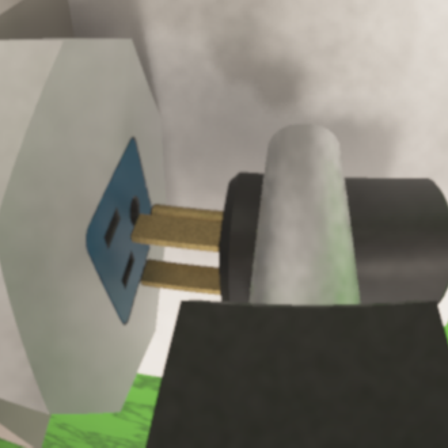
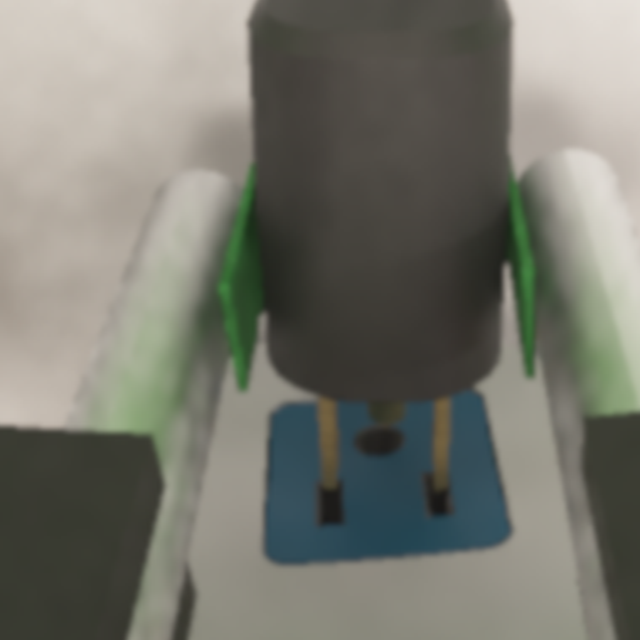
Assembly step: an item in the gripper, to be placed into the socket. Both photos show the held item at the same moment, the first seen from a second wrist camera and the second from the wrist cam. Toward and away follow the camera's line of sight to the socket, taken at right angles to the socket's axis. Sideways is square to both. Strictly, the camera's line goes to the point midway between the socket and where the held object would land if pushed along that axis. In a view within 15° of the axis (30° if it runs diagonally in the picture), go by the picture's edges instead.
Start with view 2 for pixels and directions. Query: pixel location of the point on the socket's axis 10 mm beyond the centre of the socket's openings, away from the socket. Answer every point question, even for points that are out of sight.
(374, 411)
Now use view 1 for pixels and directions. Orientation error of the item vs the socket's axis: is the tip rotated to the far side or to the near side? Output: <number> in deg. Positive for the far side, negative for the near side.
-3
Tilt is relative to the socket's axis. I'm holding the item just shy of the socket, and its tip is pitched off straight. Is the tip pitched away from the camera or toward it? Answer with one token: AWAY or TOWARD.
TOWARD
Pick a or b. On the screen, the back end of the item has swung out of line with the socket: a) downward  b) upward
a
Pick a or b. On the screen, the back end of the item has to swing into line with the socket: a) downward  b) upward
b
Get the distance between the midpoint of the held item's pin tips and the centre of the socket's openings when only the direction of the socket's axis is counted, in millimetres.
3 mm
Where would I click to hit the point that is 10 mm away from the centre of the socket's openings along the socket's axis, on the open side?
(175, 235)
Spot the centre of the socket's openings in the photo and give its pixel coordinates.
(127, 231)
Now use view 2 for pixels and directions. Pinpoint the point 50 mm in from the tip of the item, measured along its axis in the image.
(381, 76)
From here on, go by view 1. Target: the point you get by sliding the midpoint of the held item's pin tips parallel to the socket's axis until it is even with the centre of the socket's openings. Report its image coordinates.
(129, 231)
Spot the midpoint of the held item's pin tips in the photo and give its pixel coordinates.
(145, 232)
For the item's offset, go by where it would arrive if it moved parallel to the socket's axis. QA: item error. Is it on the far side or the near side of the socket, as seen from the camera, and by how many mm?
Far side, 1 mm
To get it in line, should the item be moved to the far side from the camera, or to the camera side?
To the camera side, 1 mm.
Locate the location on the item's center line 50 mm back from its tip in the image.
(393, 247)
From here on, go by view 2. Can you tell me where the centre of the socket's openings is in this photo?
(381, 470)
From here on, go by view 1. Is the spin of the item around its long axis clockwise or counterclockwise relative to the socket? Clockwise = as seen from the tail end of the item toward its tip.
clockwise
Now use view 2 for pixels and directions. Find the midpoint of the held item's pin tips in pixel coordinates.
(386, 446)
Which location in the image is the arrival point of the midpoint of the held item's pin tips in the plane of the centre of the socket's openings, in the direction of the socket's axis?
(388, 465)
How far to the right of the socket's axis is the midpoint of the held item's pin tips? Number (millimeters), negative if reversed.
1
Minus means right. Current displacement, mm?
-1 mm
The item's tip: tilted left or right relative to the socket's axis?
left
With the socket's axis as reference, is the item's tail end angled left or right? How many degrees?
right, 4 degrees
